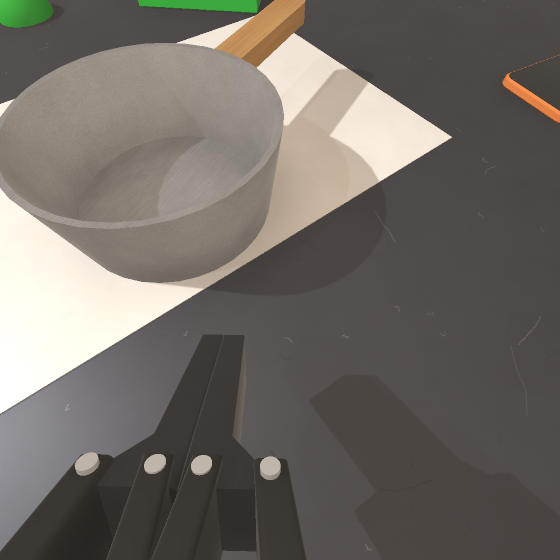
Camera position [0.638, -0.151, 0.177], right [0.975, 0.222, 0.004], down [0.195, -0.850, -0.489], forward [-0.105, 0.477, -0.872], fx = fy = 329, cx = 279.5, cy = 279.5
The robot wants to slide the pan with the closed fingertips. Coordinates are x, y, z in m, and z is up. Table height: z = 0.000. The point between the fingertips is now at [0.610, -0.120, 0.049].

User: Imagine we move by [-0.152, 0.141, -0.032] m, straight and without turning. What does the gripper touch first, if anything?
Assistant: The pan

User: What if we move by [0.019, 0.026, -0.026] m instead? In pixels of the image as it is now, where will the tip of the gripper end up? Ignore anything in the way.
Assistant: [284, 331]

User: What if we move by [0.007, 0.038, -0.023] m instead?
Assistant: [267, 303]
